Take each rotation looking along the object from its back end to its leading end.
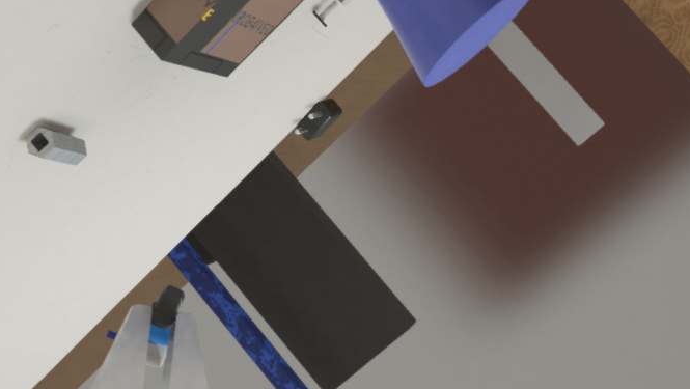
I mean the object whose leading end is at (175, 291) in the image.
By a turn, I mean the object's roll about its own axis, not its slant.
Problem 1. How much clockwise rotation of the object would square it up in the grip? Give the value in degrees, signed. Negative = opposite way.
+17
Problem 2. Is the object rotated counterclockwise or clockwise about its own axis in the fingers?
Counterclockwise
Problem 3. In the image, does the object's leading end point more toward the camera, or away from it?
Toward
